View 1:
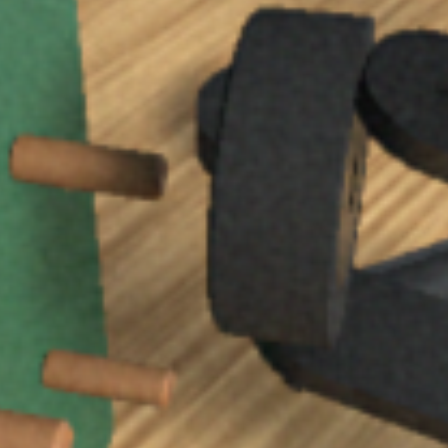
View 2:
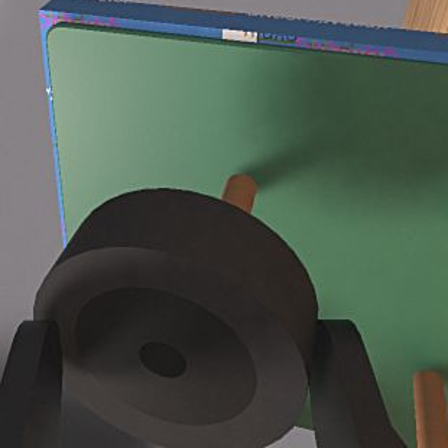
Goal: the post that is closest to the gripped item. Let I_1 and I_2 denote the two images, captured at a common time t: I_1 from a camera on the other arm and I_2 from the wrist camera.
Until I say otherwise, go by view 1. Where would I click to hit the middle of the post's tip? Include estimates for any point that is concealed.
[163, 178]
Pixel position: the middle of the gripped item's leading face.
[240, 171]
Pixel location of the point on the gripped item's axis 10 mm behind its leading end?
[318, 180]
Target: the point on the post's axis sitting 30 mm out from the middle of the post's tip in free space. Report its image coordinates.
[393, 212]
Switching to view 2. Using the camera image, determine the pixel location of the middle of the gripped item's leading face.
[189, 290]
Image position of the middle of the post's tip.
[222, 251]
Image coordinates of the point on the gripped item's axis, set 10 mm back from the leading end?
[171, 337]
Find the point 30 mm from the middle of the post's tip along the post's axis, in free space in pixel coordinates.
[180, 397]
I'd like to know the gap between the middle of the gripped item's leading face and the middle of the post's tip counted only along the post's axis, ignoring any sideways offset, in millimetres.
10 mm
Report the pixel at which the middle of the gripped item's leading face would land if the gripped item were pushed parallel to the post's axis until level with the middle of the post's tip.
[203, 249]
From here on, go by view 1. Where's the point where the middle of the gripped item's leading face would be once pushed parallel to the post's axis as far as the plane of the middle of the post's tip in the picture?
[162, 159]
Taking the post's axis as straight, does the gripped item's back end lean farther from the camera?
No
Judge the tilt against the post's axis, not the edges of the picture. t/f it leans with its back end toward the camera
true
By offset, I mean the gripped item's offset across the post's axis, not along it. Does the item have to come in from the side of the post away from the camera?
No
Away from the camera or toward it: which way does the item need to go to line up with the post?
away
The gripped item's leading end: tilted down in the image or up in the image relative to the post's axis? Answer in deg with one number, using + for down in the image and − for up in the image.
1.7
